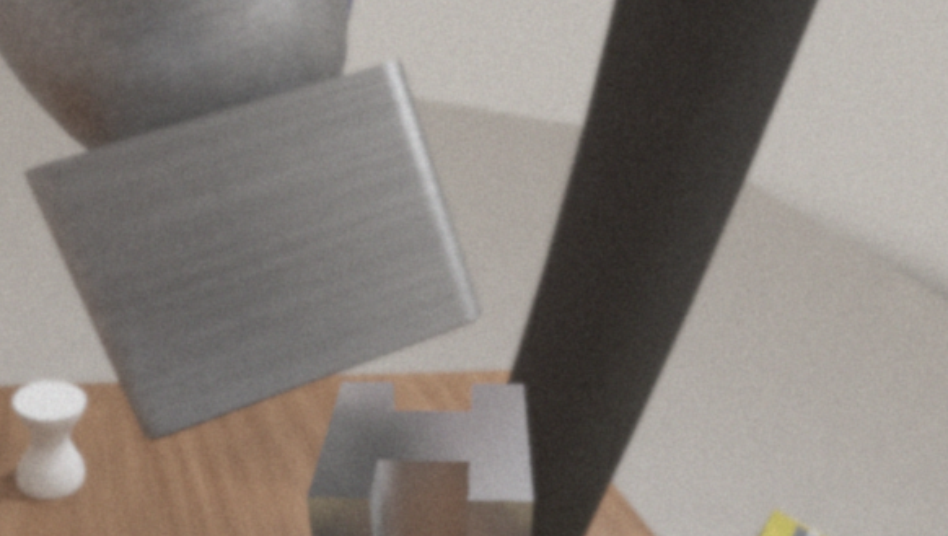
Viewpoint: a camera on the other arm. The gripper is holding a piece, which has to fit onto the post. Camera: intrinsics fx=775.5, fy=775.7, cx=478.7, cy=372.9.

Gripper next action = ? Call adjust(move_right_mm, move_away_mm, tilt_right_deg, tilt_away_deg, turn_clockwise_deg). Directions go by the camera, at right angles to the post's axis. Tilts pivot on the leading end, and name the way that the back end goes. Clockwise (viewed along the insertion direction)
adjust(10.2, -1.7, 16, -18, 19)

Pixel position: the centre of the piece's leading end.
x=312, y=353

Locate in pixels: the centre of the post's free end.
x=426, y=434

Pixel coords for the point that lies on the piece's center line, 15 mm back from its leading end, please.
x=251, y=193

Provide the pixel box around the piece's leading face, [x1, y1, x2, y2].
[141, 292, 489, 447]

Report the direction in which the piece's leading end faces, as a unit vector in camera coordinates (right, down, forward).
[0.30, 0.92, 0.25]

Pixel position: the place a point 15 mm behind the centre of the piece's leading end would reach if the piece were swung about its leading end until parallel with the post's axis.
x=295, y=193

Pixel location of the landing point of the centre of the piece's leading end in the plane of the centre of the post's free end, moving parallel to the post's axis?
x=321, y=432
